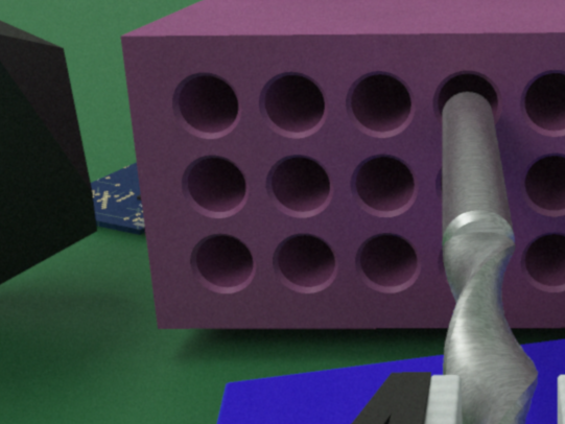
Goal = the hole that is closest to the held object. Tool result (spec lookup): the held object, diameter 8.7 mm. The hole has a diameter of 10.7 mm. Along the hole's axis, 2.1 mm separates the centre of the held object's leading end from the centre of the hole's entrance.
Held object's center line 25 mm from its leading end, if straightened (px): (458, 169)
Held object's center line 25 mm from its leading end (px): (472, 178)
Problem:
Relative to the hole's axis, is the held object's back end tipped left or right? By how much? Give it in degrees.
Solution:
Right, 5.0 deg
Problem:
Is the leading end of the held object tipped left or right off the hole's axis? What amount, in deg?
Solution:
Left, 5.0 deg
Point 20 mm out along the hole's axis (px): (461, 144)
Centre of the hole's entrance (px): (467, 104)
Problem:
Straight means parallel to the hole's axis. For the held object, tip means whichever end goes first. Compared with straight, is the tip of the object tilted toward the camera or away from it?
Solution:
The tip is tilted 2.3° toward the camera.
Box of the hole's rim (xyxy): [437, 75, 497, 132]
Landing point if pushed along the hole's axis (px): (467, 110)
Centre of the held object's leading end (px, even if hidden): (467, 113)
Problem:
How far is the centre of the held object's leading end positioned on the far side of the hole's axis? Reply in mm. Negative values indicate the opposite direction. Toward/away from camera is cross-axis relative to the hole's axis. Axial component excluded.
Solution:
1.1
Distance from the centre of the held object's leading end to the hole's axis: 1.1 mm
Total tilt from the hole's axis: 5.5 deg
